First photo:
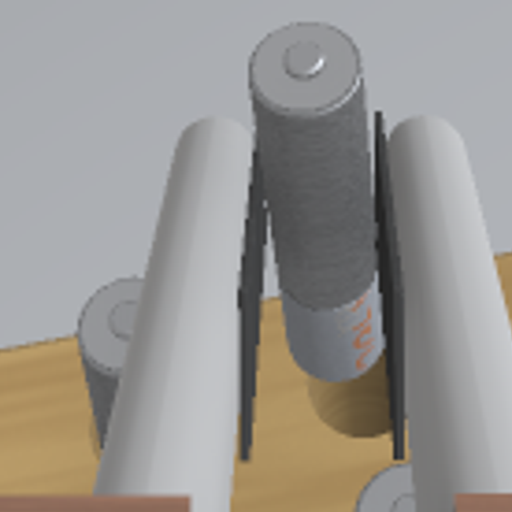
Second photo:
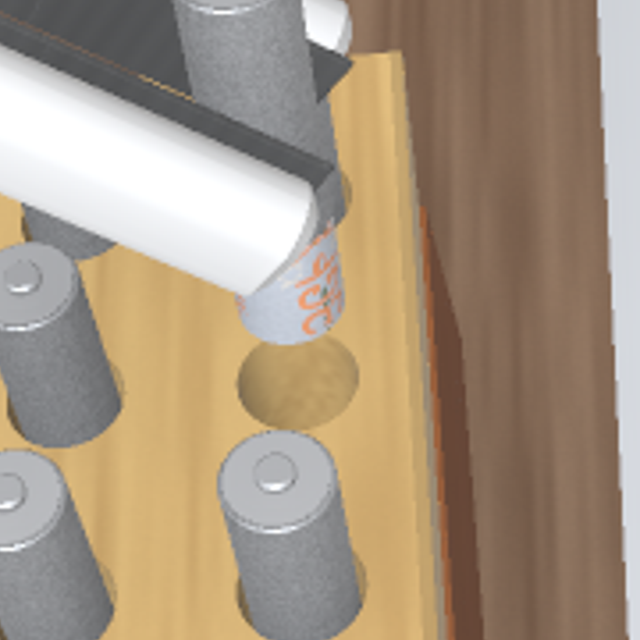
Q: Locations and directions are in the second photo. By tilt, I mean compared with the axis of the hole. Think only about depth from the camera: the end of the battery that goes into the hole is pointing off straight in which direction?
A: Toward the camera
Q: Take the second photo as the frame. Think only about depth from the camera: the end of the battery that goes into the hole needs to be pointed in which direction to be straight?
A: Away from the camera
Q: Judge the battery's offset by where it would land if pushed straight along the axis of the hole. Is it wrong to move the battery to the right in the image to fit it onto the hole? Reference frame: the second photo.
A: Yes
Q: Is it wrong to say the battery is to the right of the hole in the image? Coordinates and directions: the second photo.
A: No
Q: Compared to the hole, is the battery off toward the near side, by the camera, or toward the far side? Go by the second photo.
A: Toward the far side, 2.5 mm.
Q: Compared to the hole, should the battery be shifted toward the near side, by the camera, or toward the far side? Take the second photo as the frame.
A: Toward the near side, 2.5 mm.
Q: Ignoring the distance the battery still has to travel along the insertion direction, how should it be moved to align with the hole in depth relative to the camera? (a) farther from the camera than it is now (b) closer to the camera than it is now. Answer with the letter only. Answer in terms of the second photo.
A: b
